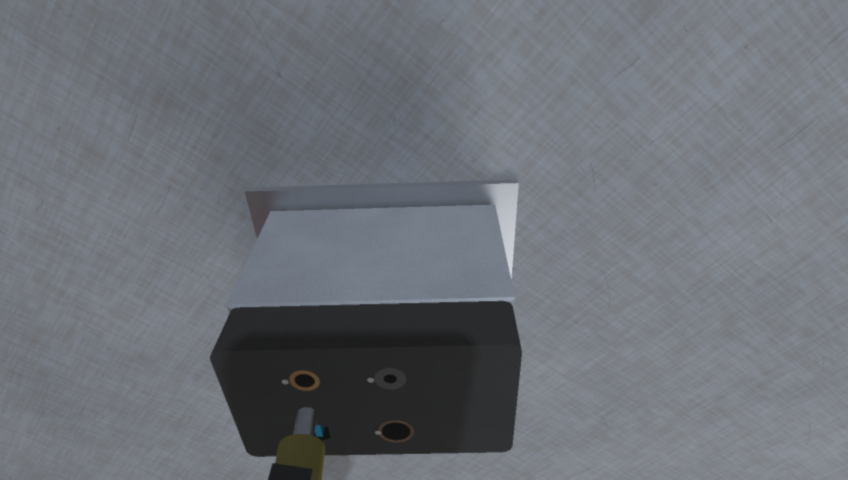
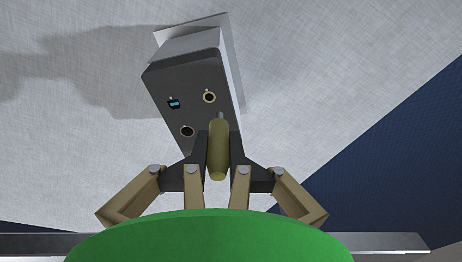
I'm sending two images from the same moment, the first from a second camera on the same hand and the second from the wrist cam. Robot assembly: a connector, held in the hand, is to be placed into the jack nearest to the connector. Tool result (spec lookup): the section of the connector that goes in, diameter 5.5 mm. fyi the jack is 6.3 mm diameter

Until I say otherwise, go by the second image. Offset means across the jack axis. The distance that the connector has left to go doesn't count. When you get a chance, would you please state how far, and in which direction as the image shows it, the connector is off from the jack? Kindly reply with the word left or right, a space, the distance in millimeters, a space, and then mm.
right 7.6 mm
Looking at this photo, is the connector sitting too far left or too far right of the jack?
It's sitting too far right.
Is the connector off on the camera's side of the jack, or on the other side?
the other side
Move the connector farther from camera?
No
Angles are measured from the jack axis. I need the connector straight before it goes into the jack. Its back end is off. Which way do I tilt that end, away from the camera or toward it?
Toward the camera.
